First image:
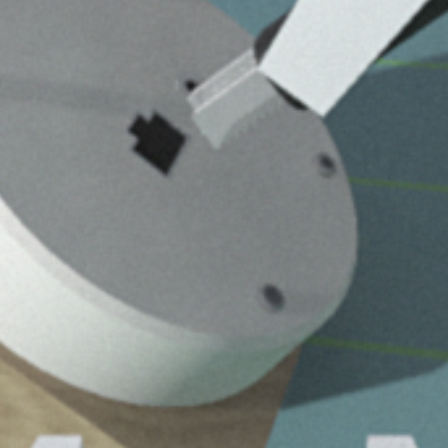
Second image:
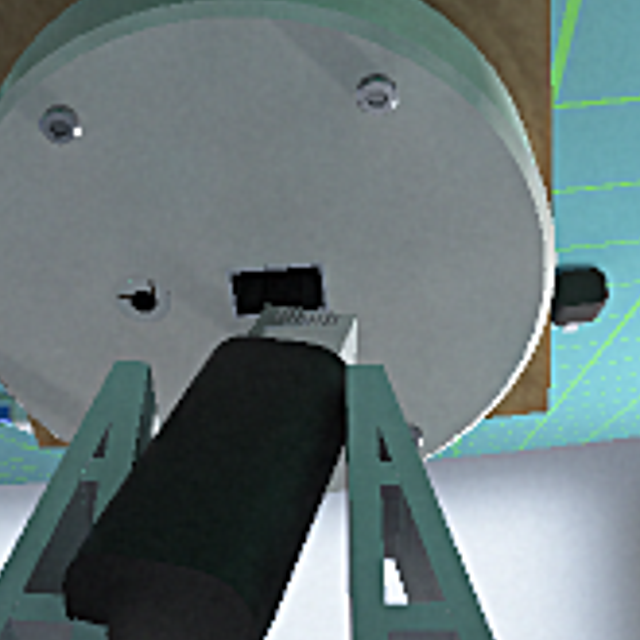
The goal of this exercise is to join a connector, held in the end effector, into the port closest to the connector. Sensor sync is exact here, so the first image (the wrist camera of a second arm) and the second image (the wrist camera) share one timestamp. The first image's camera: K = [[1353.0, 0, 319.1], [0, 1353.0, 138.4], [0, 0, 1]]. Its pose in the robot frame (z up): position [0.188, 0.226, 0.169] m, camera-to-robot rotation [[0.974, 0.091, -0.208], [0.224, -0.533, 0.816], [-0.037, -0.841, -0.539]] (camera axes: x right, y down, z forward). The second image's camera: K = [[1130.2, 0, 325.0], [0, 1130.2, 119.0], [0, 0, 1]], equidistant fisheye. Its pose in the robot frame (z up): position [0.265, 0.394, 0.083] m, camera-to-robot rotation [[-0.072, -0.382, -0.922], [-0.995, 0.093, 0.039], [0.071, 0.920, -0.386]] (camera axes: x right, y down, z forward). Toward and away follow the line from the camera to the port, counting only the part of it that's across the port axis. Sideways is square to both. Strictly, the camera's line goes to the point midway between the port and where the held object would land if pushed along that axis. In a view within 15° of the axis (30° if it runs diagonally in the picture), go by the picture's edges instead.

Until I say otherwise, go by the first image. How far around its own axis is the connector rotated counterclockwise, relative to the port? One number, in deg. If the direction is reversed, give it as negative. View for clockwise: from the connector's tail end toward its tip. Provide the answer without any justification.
-6
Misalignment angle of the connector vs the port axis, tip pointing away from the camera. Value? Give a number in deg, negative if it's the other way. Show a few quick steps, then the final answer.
If it were straight, the connector would be seen about 54° from end-on
It's seen about 68° from end-on
Its tail end leans 68 - 54 = 14° away from the camera, so its tip points toward the camera
Answer: -14
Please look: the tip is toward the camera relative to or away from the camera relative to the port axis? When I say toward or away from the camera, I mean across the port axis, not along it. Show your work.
The first image: tip at (210, 121), port at (160, 143)
The second image: tip at (311, 332), port at (278, 291)
Let g be the gap along the axis, d the offset away from the first image's camera, and s the offset to the right in the first image
s ≈ 3.7 mm
In the first image it looks 8.1 mm out along the axis: 0.79 g + 0.62 d - 0.01 s = 8.1
In the second image it looks 4.5 mm across the axis (right is positive): -1.0 d - 0.03 s = 4.5
Solving: g = 13.9 mm, d = -4.6 mm
Answer: toward
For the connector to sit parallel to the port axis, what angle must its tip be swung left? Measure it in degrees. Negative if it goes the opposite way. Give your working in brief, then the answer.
Tip at (210, 121)
10 mm back along its center line: (257, 88)
If it were straight, that would be at (245, 84)
The difference has a component of 12.0 px right
At about 6.25 px/mm, that's 12.0 / 6.25 = 1.9 mm
Its tail end leans asin(1.9 / 10) = 11° that way, so its tip points left
Answer: -11
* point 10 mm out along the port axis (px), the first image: (192, 108)
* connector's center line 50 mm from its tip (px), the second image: (183, 573)
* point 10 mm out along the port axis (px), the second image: (276, 336)
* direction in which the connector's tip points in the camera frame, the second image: [0.22, -0.26, 0.94]
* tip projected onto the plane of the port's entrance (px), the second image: (311, 269)
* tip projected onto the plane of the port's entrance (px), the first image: (165, 170)
